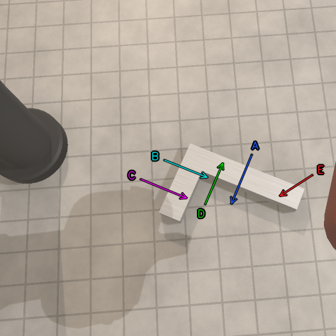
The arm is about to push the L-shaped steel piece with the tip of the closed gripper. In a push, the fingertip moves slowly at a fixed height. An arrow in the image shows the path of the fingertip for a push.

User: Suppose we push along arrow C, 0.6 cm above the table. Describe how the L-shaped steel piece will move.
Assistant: It slides, and turns counterclockwise by about 10° (seen from above).

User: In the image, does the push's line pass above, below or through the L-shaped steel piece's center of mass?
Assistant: Below it

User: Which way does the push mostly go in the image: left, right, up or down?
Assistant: right
